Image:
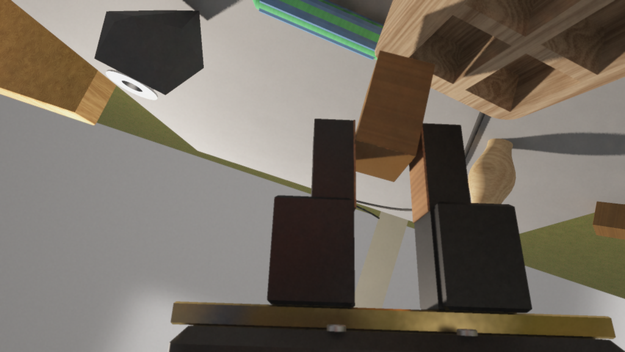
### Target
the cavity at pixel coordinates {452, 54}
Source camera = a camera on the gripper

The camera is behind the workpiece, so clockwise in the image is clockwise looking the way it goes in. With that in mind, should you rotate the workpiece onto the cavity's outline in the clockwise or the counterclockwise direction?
Rotate it in the clockwise direction.
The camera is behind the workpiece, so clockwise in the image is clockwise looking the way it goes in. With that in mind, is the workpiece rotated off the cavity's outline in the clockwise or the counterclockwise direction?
It's rotated off in the counterclockwise direction.
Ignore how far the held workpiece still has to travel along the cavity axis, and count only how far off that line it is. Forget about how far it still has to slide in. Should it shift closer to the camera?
Yes
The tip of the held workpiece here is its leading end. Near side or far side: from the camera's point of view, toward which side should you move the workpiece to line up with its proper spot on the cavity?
Near side
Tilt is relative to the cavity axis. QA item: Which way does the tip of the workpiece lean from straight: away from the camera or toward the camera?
The tip leans 4° away from the camera.
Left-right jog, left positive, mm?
-16.0 mm
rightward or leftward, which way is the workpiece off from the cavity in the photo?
leftward
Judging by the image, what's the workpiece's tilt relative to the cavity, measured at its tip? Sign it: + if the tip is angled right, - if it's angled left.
-4°
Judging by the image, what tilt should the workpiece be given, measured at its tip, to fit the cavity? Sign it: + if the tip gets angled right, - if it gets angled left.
4°
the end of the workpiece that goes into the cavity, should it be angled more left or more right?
right
